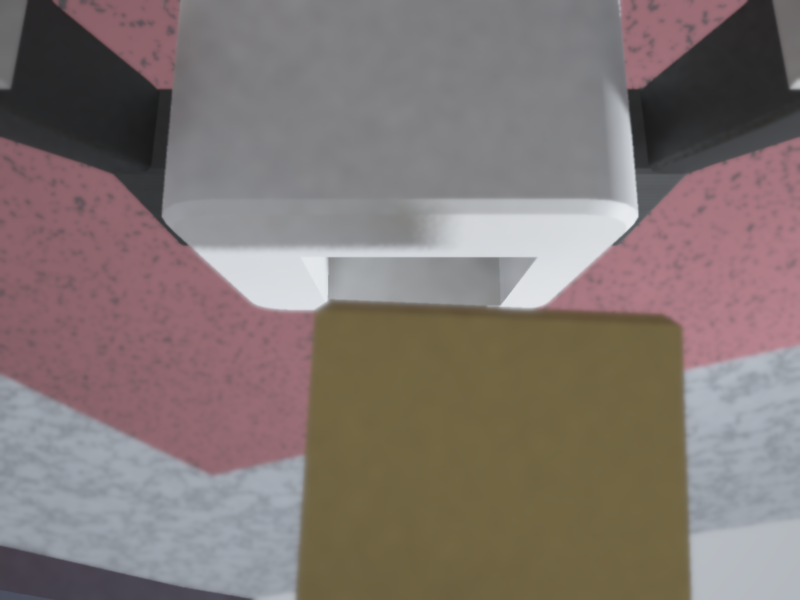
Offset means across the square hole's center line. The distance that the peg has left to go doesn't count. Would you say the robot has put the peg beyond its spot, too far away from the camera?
No

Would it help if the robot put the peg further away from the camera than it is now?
Yes

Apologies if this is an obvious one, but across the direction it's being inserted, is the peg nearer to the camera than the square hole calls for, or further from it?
nearer

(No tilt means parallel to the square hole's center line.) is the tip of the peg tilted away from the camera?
no

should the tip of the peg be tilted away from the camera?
yes

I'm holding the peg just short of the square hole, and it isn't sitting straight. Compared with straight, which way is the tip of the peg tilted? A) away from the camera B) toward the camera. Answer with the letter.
B

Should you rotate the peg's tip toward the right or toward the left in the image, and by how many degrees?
Toward the left, 3°

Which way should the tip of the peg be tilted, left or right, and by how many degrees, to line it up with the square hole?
Left, 3 degrees

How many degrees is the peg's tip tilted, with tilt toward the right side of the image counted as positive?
3°

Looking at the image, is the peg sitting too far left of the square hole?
No

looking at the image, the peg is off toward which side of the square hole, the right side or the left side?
the right side
